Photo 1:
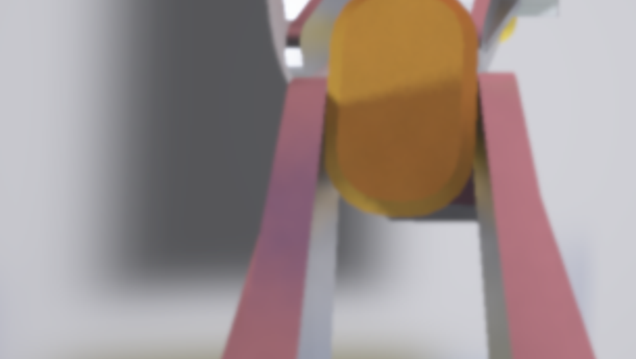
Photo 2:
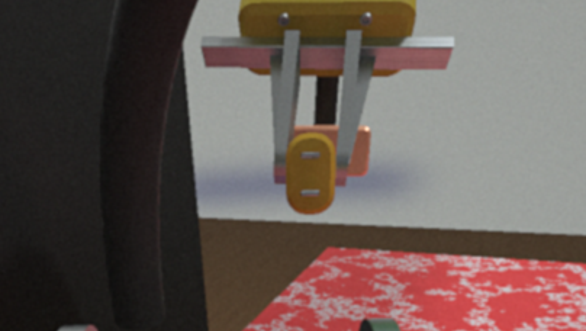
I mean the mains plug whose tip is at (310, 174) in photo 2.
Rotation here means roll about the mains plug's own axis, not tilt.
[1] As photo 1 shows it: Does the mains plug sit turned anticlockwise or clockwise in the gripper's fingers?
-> clockwise
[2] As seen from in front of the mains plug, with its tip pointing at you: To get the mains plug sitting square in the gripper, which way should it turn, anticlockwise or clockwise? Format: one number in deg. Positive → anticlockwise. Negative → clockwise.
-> -4
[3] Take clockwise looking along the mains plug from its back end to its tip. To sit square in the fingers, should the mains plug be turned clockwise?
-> no
